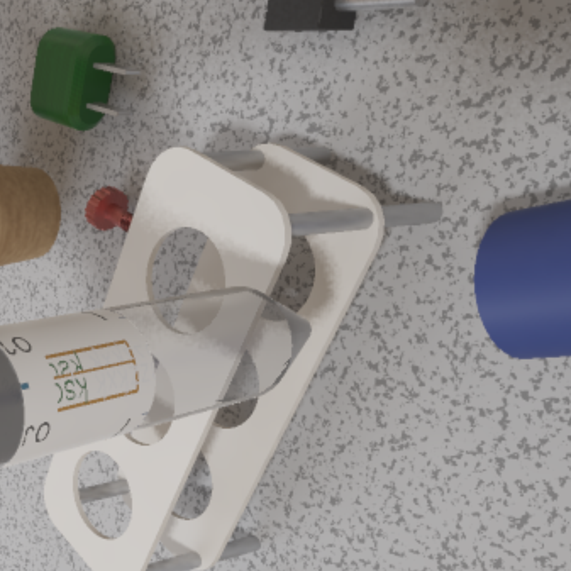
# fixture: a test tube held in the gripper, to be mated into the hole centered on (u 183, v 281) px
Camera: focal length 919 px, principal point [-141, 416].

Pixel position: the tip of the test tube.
[298, 329]

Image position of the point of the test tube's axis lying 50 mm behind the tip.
[139, 365]

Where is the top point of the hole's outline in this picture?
[177, 227]

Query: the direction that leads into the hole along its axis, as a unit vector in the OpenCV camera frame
[0.90, -0.15, 0.40]

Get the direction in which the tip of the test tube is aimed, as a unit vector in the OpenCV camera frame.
[0.83, -0.18, 0.52]

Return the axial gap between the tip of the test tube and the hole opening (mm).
0.5 mm

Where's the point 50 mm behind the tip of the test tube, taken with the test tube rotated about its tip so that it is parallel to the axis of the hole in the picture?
[112, 358]

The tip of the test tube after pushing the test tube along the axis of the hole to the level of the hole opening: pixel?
[300, 329]

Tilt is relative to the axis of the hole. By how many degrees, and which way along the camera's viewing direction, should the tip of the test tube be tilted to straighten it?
8° toward the camera

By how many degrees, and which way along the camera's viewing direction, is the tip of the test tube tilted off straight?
8° away from the camera

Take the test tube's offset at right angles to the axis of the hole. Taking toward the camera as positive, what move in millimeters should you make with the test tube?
-31.9 mm

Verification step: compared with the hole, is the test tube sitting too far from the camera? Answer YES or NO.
NO

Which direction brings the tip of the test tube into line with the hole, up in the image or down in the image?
Up

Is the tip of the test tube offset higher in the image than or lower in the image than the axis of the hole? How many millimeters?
Lower, 14.3 mm

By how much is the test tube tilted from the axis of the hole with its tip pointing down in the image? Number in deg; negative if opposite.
-2

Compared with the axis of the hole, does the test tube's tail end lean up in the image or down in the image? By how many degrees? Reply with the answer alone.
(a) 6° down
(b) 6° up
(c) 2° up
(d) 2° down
d
